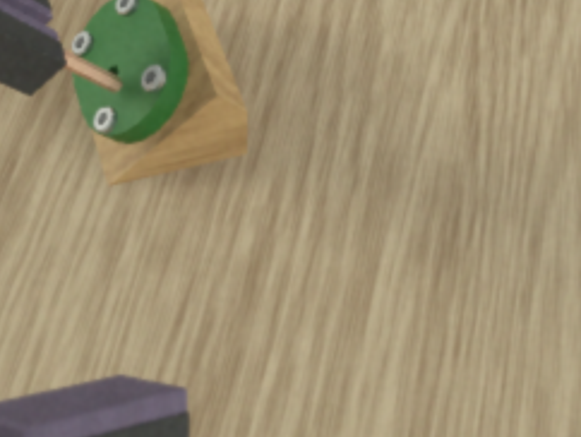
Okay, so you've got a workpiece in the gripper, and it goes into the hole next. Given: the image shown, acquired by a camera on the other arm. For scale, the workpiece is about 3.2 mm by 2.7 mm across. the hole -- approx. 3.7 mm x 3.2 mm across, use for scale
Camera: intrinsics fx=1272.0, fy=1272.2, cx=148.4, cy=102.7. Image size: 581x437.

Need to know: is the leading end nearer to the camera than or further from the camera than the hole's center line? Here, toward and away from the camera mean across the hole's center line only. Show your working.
Leading end at [117, 85], hole at [112, 74]
Gap along the axis ≈ 1.2 mm
Pushed straight in, it lands at [121, 87]
Its miss has a component of 14.8 px nearer to the camera
Scale that way ≈ 3.25 px/mm
Offset = 14.8 / 3.25 = 4.6 mm
Final answer: Nearer
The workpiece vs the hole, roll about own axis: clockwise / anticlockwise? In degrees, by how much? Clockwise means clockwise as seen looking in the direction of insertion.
Hard to tell from this view: somewhere between 32° clockwise and 23° anticlockwise. I'd look again from closer, or from another side.
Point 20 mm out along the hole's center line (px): [36, 35]
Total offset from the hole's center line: 4.8 mm
